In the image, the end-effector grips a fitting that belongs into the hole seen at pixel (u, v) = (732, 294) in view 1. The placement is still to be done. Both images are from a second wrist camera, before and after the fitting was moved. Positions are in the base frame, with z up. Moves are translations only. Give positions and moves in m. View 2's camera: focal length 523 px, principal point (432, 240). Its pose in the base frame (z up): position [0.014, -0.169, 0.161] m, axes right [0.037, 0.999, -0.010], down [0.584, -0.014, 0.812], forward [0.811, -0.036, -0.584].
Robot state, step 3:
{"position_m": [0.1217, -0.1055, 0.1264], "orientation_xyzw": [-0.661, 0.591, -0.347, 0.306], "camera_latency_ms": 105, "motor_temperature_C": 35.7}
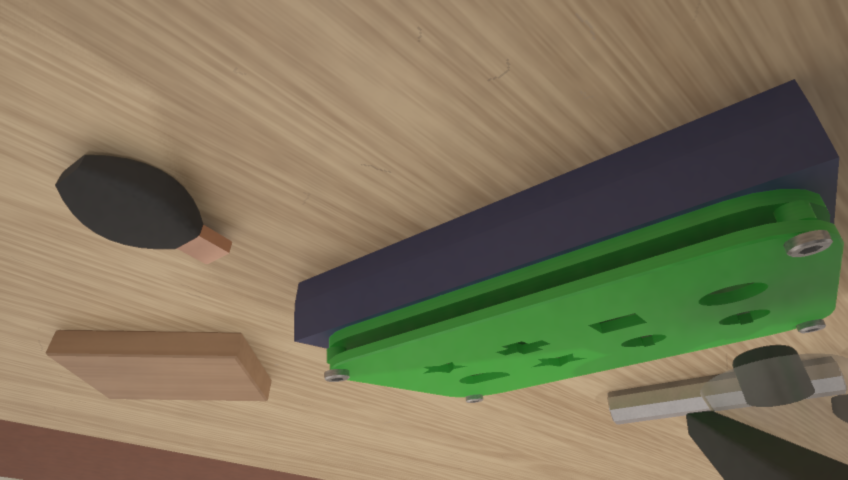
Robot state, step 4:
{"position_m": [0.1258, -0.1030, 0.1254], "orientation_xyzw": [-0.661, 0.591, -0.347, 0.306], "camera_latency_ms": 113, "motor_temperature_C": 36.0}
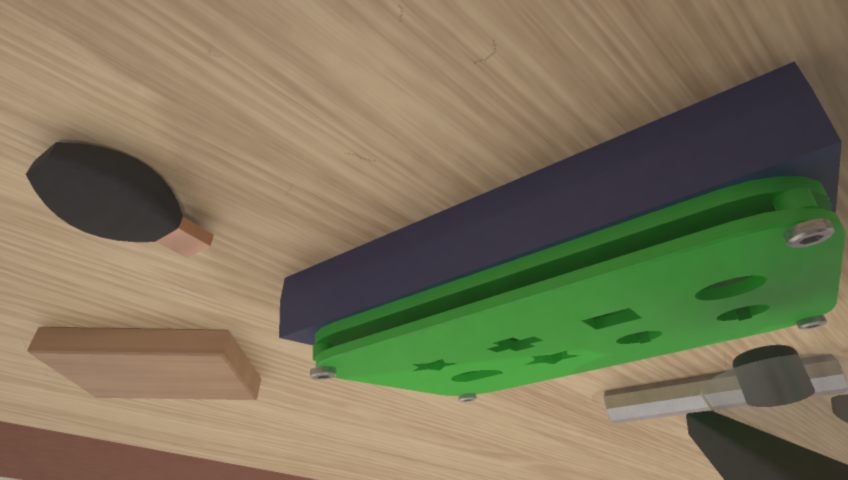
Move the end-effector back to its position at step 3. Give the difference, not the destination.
[-0.0041, -0.0025, 0.0010]

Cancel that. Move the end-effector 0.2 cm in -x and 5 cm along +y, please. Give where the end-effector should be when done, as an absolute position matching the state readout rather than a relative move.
[0.1238, -0.0530, 0.1254]
